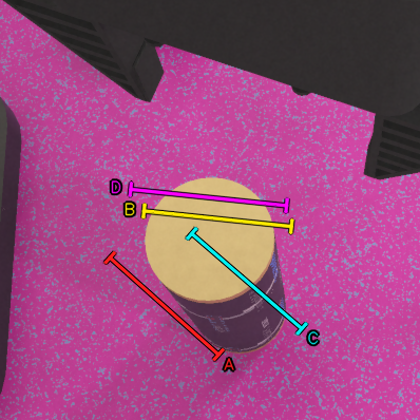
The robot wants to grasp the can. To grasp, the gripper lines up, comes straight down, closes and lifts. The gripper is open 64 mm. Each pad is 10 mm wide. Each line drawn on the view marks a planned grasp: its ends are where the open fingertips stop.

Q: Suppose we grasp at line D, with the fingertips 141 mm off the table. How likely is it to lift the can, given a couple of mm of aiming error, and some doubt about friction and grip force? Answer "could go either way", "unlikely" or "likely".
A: unlikely
